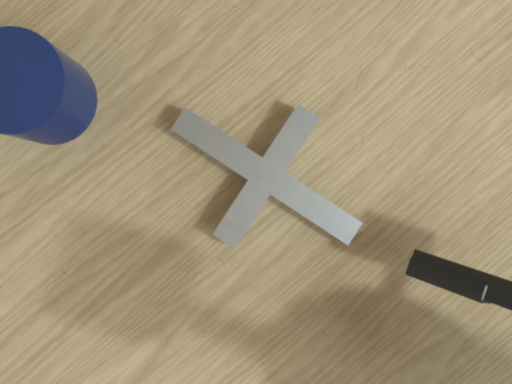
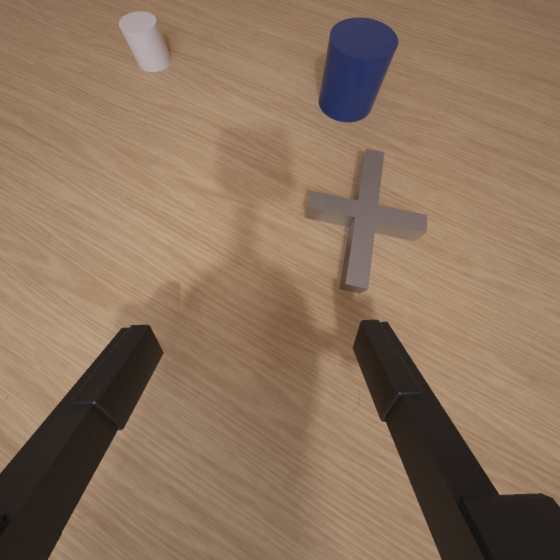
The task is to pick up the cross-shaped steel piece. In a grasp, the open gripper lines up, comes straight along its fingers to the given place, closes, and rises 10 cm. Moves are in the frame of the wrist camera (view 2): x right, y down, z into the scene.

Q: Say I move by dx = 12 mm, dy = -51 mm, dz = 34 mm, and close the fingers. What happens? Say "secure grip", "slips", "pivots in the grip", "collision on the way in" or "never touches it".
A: collision on the way in

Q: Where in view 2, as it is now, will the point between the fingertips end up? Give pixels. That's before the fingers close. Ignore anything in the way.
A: (281, 249)

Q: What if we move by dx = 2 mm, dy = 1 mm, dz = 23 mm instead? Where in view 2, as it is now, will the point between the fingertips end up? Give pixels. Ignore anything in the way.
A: (264, 327)

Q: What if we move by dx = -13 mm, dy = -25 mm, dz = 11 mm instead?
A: (236, 289)

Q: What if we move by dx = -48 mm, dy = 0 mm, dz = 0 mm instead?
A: (166, 337)
